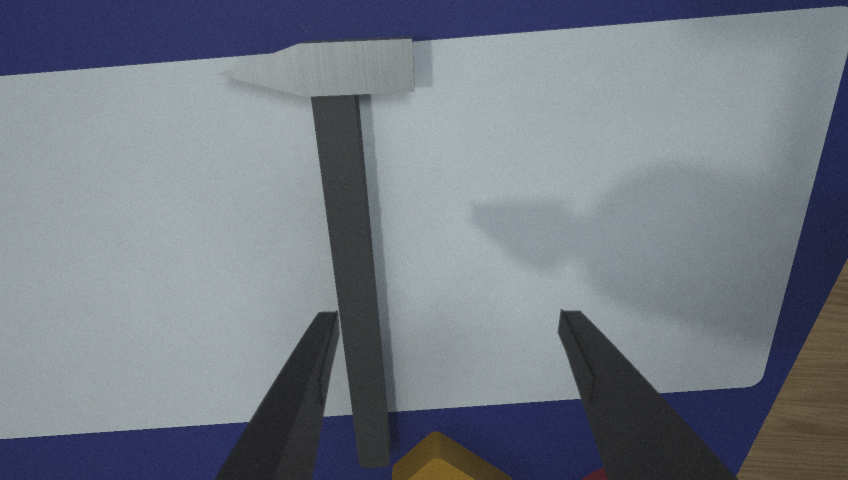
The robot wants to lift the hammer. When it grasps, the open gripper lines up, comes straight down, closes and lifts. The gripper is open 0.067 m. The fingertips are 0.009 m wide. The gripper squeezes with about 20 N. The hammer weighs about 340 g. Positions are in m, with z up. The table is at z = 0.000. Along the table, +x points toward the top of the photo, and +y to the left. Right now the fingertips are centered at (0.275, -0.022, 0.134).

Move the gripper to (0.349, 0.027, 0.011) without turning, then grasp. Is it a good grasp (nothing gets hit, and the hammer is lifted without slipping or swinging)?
No

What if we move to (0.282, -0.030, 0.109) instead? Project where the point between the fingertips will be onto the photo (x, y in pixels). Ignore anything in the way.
(467, 261)

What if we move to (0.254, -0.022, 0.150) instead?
(451, 411)

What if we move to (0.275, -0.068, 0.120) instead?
(583, 295)

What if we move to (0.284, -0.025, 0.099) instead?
(451, 244)

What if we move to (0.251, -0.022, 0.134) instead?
(447, 382)

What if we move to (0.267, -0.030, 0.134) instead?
(471, 342)

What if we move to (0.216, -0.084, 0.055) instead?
(561, 328)

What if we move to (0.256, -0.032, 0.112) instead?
(471, 329)
